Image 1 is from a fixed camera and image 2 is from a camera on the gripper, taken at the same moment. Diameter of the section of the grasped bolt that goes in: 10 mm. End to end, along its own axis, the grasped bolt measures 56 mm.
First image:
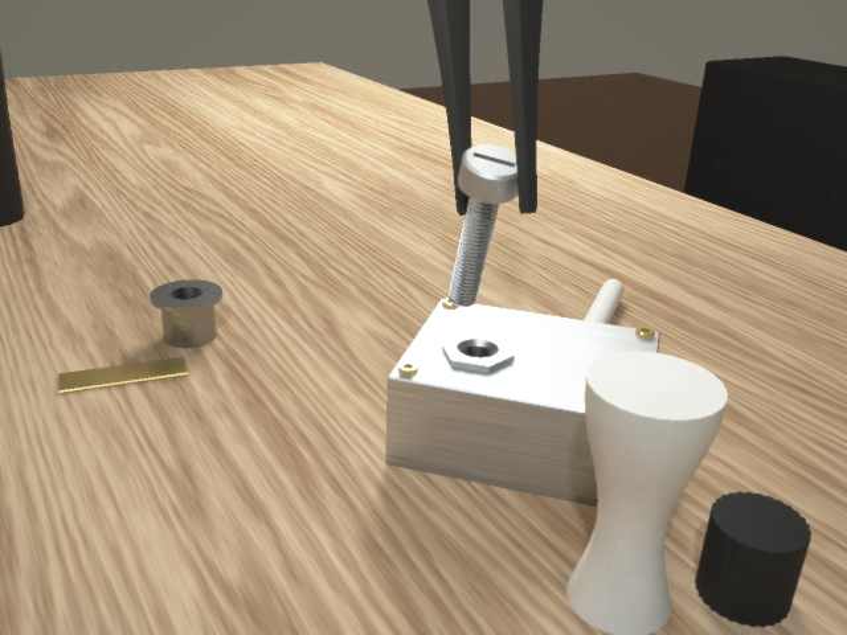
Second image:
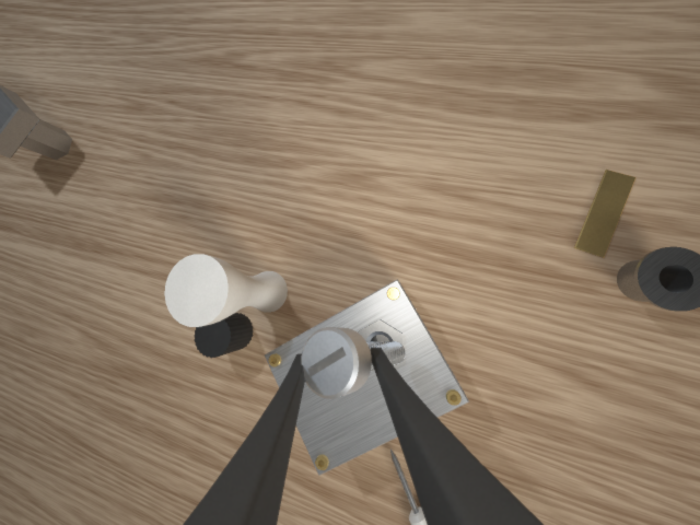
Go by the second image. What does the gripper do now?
Tilt the grasped bolt's back end 17° right and 7° toward the bottom of the picture, pivoting on its tip. Shift the grasped bolt 9 mm left. Then slide it straight in.
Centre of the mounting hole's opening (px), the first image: (477, 348)
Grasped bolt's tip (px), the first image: (461, 298)
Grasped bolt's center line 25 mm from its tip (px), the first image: (475, 241)
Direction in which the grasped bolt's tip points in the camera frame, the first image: [-0.14, 0.73, 0.67]
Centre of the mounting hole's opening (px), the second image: (379, 346)
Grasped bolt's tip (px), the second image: (395, 352)
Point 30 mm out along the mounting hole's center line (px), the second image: (371, 359)
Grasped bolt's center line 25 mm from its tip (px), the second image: (372, 355)
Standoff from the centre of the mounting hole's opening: 16 mm
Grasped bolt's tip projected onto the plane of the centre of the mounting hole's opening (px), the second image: (396, 346)
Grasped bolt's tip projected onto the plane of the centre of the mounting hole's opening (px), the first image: (459, 339)
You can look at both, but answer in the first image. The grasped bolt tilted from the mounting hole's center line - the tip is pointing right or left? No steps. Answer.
Left
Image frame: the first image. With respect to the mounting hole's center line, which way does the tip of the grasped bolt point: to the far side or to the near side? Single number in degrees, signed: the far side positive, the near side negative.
+17
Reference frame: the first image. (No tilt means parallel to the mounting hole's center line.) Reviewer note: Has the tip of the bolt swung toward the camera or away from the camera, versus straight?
The tip has swung 17° away from the camera.
